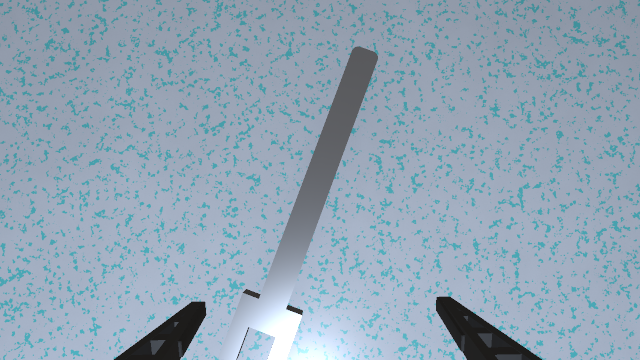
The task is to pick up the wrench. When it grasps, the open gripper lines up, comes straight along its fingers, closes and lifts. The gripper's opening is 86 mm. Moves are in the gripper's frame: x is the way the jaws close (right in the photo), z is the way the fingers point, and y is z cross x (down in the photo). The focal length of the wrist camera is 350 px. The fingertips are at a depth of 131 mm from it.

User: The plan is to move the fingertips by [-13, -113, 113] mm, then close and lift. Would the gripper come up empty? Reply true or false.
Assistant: true

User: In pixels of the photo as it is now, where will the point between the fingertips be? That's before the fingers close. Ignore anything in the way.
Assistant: [295, 46]

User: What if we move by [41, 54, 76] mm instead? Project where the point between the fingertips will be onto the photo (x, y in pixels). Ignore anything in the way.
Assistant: [387, 319]

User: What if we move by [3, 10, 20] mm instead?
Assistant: [328, 303]

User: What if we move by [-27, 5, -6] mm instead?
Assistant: [247, 327]

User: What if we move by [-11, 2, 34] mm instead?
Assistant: [298, 270]

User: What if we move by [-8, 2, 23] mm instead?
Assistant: [301, 281]
